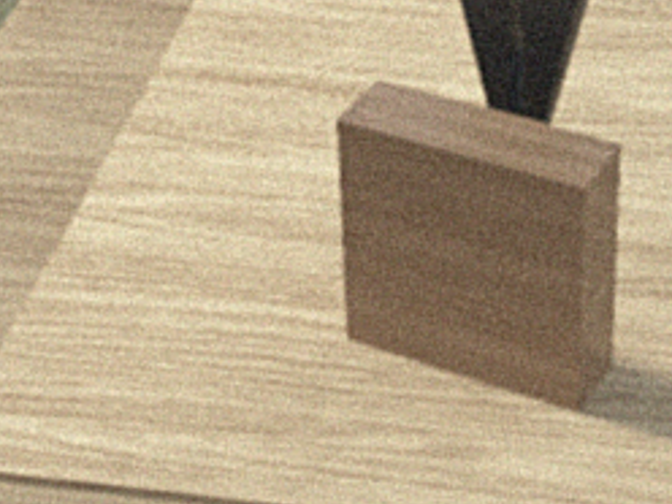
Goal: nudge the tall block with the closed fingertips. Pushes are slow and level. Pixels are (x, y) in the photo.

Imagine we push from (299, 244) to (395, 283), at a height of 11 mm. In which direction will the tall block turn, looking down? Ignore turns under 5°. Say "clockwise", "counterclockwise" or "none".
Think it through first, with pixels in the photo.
In the photo, it goes mostly right.
The center of mass is at (478, 246). Projected to the push's height, it's at (478, 315).
The push's line passes through the center of mass.
Pushing right, through the center of mass, slides it with almost no turn.
Answer: none
